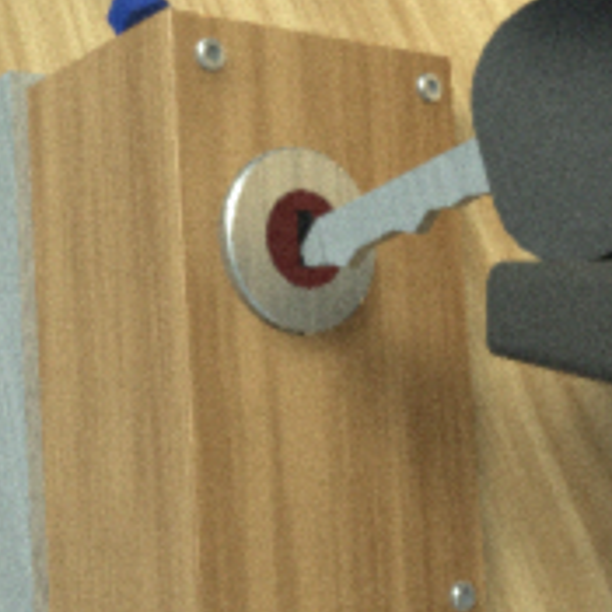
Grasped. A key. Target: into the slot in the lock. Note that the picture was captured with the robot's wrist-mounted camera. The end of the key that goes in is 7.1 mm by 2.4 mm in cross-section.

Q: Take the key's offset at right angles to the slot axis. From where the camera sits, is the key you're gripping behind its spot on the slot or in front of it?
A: In front

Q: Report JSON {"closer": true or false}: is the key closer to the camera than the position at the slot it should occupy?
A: {"closer": true}

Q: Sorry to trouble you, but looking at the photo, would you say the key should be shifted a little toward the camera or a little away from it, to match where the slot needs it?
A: away

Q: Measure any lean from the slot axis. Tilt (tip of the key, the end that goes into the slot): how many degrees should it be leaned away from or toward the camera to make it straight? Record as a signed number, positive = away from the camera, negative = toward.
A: 12°

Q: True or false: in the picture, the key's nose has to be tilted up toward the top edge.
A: True

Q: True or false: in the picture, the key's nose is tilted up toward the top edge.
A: False

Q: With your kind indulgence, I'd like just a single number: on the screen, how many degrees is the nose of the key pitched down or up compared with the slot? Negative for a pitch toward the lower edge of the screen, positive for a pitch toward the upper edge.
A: -11°

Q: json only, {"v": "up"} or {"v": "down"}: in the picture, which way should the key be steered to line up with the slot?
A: {"v": "up"}
